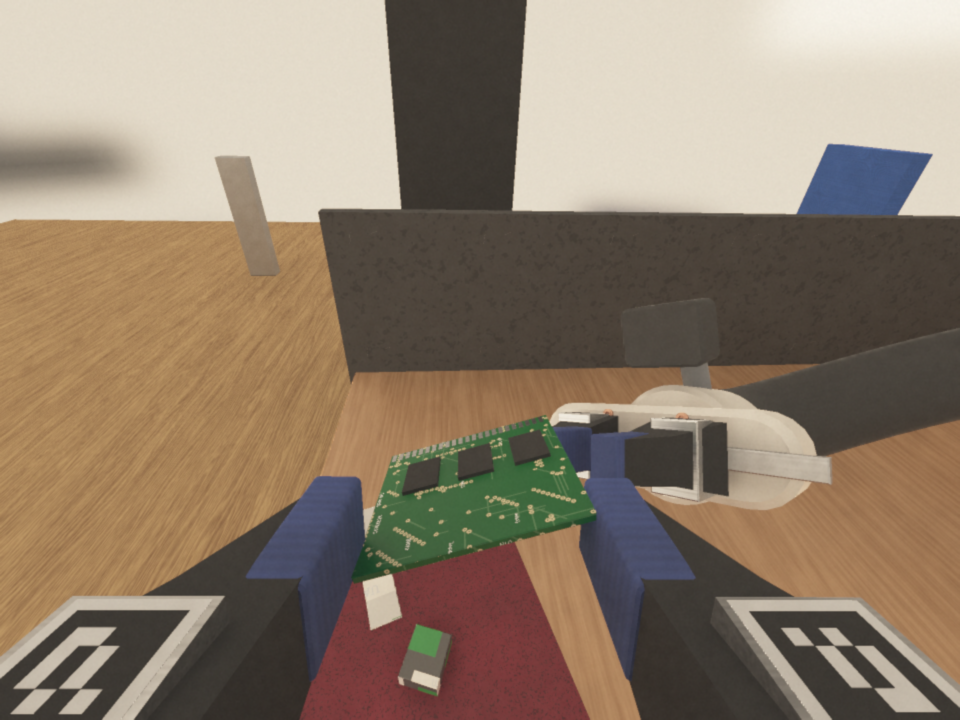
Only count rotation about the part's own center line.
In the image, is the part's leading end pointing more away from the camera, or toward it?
Away
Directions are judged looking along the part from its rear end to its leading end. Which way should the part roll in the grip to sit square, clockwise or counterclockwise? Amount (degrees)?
16 degrees clockwise
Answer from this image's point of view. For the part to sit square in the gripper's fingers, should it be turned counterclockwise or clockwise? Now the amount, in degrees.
16 degrees clockwise
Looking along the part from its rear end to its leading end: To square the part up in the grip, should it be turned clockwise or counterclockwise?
Clockwise
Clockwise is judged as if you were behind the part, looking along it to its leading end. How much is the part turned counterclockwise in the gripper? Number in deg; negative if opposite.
16
